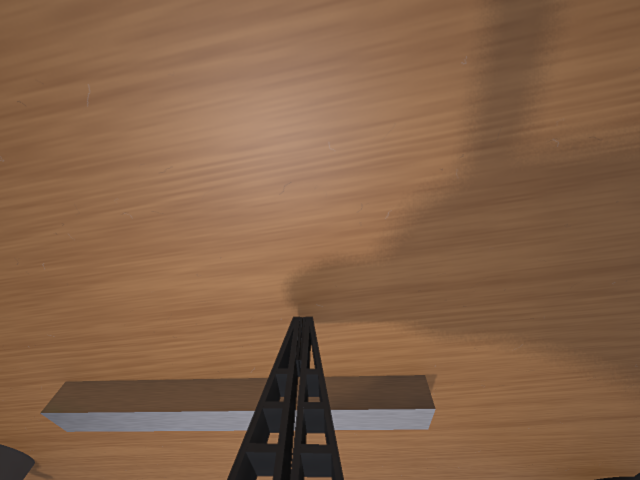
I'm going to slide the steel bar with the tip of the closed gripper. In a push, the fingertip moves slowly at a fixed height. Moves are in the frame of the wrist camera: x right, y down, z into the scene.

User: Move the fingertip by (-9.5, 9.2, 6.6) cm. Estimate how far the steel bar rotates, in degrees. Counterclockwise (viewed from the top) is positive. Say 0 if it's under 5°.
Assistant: 15

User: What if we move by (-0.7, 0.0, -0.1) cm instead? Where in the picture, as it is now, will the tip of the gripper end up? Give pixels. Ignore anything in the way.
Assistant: (290, 326)
